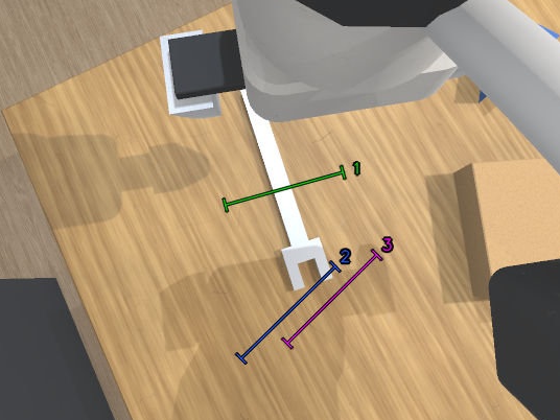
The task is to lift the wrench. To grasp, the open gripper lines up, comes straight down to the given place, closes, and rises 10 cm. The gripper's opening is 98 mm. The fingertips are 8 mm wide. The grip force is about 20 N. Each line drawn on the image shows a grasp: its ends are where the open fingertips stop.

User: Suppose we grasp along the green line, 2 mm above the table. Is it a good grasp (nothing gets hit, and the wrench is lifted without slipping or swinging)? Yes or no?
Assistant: Yes
